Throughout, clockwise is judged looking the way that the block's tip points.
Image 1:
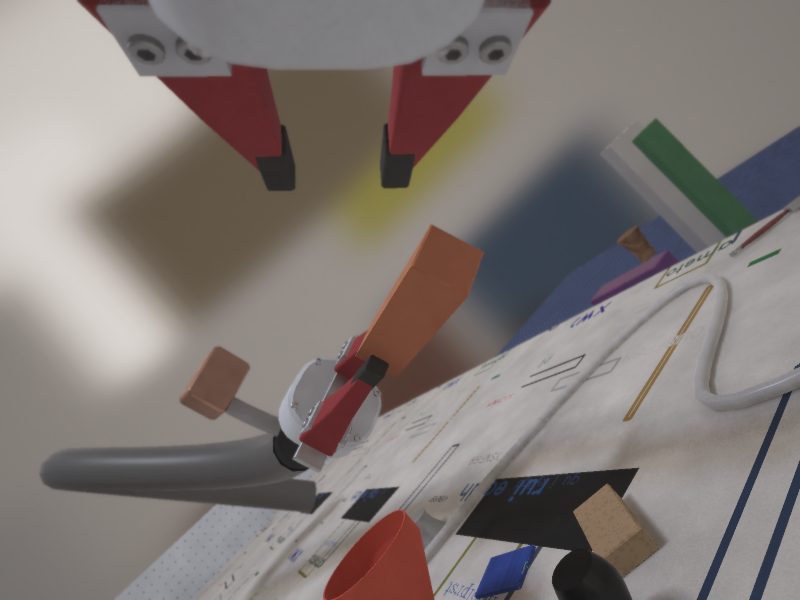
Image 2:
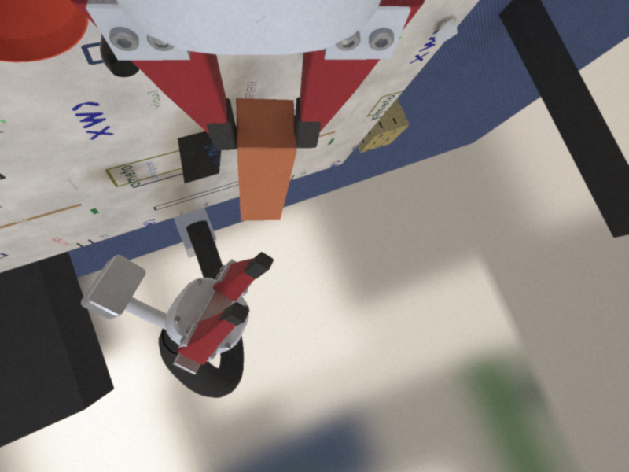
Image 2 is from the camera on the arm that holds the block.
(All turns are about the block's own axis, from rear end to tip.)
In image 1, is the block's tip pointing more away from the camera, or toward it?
toward
